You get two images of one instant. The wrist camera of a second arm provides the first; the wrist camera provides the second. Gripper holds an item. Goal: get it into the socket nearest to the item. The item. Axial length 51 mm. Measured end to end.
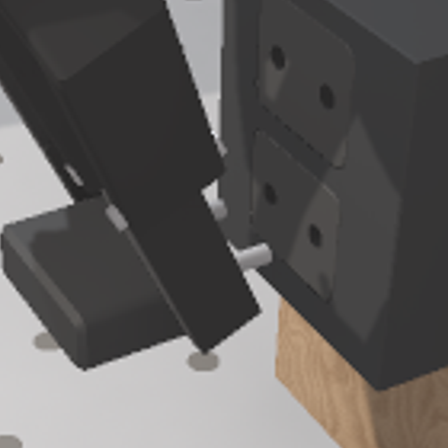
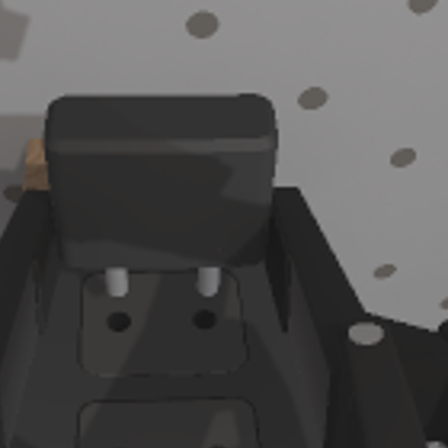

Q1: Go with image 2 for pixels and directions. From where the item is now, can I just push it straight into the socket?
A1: Yes. It's lined up and straight, so guide it straight in.
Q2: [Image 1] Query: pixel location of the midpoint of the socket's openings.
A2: (292, 215)
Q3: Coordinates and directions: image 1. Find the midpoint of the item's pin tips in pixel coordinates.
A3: (245, 229)
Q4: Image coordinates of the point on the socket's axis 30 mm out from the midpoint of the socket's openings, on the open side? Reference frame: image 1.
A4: (174, 252)
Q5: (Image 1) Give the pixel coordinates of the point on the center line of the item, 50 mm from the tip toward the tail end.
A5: (42, 296)
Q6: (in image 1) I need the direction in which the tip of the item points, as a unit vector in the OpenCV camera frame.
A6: [0.88, -0.31, 0.35]
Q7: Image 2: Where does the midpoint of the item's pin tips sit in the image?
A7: (162, 290)
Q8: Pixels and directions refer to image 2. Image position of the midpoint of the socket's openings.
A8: (161, 321)
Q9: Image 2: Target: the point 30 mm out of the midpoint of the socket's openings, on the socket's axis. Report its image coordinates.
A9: (163, 238)
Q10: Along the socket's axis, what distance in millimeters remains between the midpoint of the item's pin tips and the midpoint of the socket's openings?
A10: 12 mm
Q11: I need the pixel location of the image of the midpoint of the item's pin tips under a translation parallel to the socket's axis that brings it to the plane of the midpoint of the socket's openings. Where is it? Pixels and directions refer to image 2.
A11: (161, 321)
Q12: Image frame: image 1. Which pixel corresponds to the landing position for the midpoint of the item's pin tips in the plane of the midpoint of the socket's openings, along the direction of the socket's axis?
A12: (292, 215)
